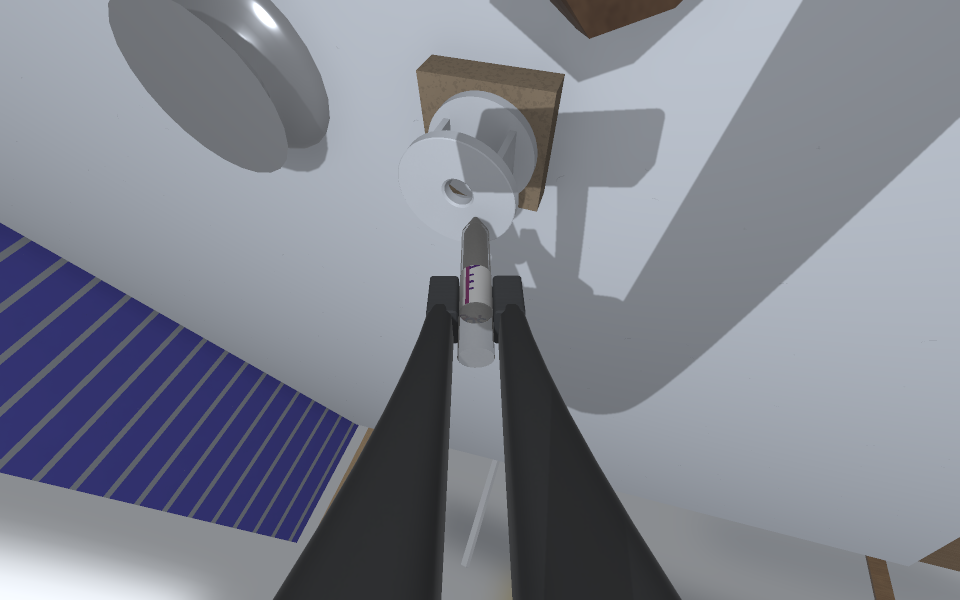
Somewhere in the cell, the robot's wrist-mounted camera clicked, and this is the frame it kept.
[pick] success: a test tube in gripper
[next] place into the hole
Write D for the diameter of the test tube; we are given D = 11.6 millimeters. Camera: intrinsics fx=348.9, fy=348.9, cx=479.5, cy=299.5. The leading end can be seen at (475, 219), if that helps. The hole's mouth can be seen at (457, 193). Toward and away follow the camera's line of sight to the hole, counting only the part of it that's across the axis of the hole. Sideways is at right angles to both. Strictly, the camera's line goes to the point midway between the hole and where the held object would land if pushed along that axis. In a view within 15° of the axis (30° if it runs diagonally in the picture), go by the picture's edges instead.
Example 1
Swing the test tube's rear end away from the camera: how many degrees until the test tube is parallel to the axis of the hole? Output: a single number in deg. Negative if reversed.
15
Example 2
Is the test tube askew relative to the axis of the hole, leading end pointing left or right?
Left
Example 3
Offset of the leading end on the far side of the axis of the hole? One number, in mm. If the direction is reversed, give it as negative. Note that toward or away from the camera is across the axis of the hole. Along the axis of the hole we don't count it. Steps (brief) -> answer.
Leading end at (475, 219), hole at (457, 193)
Gap along the axis ≈ 0.7 mm
Pushed straight in, it lands at (476, 218)
Its miss has a component of 11.8 px away from the camera
Scale that way ≈ 1.66 px/mm
Offset = 11.8 / 1.66 = 7.1 mm
Final answer: 7.1
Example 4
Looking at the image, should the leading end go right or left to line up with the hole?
Left
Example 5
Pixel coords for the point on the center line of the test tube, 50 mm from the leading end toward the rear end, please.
(475, 306)
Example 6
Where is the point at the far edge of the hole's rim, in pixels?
(452, 203)
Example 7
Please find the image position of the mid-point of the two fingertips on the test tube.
(475, 292)
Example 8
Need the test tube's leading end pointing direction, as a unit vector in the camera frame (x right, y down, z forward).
[-0.01, -0.75, 0.66]
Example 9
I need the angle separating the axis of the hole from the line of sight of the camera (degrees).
45°
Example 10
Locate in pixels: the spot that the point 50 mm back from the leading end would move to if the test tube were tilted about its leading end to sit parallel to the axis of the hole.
(429, 310)
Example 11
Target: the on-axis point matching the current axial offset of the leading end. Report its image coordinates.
(456, 194)
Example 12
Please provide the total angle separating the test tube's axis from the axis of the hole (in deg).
21°
